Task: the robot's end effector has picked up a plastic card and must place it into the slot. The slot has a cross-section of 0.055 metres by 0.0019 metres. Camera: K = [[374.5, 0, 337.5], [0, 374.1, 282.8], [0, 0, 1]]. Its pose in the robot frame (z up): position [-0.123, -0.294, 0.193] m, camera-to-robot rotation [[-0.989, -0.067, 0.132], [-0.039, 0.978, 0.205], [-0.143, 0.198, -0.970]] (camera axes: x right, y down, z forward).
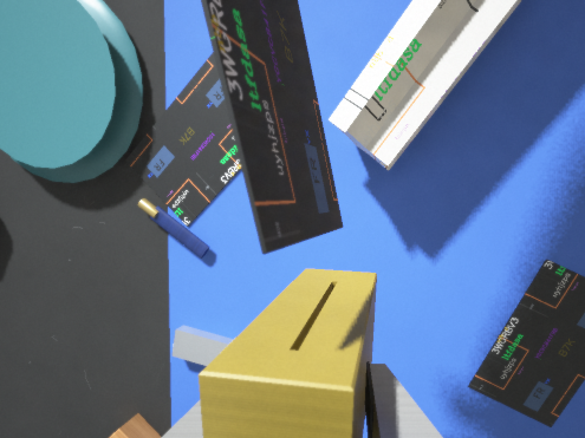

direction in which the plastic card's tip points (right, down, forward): [0.20, 0.96, 0.17]
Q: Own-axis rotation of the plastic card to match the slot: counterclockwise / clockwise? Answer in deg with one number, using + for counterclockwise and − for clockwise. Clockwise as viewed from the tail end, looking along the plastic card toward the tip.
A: 6
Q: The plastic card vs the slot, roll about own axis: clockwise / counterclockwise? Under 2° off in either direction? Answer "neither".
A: clockwise
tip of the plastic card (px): (314, 237)
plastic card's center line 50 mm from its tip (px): (265, 8)
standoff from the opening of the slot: 21 mm
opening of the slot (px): (319, 307)
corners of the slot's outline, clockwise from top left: (331, 281), (337, 282), (298, 349), (289, 348)
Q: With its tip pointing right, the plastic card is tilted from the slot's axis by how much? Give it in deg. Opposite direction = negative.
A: 13
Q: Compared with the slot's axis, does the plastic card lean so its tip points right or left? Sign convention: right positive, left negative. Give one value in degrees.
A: 13
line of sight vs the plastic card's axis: 88°
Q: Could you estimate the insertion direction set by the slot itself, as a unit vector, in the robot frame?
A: [0.00, 1.00, -0.07]
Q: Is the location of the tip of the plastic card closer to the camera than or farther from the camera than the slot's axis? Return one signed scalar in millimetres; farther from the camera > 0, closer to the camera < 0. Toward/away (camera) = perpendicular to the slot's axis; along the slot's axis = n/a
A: -10
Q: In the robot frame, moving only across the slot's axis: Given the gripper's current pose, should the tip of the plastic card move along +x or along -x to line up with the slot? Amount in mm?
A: 0 mm
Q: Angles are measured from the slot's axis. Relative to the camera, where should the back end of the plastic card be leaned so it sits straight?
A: Toward the camera
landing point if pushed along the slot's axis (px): (313, 320)
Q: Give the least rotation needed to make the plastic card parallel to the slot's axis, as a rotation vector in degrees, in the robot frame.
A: [-3, -1, -14]
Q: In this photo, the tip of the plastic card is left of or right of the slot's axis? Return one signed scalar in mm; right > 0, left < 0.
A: -2
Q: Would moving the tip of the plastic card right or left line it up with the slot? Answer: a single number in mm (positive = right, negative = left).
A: 2
